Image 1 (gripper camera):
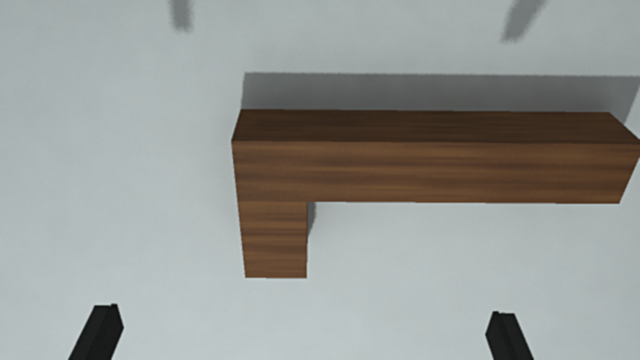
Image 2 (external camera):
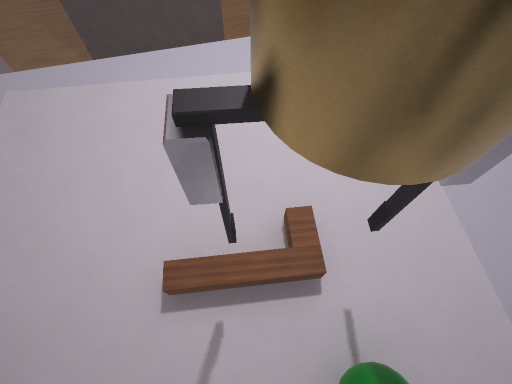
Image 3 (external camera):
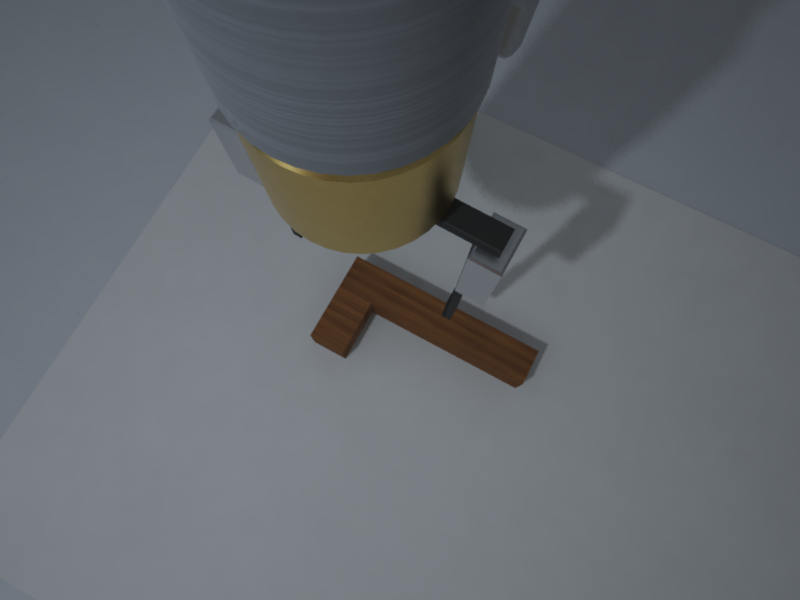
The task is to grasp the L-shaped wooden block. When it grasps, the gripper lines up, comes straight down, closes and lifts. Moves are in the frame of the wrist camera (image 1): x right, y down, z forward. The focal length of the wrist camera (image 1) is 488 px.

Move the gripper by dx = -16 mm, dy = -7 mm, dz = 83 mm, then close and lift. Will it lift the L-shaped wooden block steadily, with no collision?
Yes.

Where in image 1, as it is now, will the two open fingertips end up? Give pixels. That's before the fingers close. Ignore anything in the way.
(163, 243) and (382, 248)
